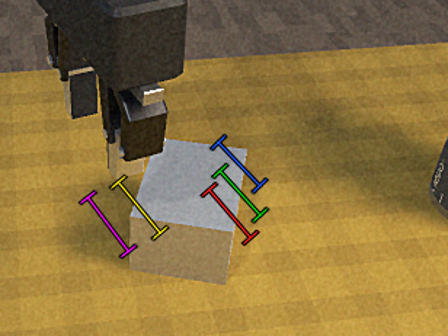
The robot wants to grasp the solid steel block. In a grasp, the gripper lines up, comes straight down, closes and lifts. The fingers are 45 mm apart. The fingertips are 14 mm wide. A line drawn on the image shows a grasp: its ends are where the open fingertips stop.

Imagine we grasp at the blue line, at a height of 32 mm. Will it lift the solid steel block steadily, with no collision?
No.
